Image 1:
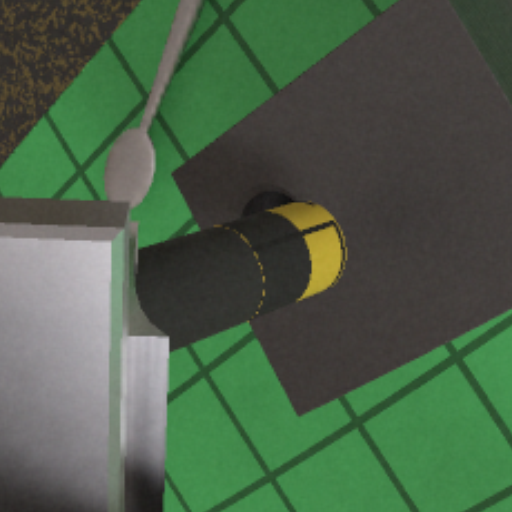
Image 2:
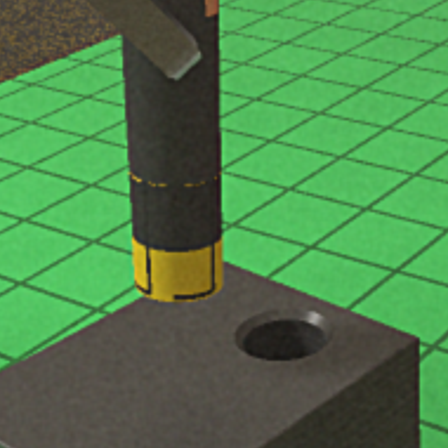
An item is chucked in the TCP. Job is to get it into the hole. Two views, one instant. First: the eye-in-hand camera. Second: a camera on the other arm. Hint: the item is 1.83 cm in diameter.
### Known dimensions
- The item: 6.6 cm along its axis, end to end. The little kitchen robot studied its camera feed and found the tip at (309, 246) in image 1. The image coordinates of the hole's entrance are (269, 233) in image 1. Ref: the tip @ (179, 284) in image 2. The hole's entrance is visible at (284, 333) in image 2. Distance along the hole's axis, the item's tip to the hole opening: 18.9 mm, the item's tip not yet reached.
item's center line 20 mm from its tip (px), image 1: (243, 269)
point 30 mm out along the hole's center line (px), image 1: (187, 260)
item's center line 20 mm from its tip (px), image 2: (176, 194)
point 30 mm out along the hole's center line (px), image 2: (273, 212)
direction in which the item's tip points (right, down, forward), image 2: [-0.06, 0.86, 0.51]
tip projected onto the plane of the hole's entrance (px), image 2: (190, 359)
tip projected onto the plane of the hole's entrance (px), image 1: (356, 228)
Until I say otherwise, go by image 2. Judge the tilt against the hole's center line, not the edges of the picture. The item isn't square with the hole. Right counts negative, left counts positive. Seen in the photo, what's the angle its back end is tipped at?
-5°
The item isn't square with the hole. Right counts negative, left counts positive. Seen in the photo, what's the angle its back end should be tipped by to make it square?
5°
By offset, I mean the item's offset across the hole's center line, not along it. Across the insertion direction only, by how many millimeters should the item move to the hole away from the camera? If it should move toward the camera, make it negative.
+7 mm
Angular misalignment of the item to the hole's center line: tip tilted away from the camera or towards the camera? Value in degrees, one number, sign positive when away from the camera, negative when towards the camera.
-3
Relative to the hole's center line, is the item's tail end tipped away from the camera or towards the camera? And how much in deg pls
3° away
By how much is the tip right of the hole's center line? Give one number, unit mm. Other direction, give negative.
-21
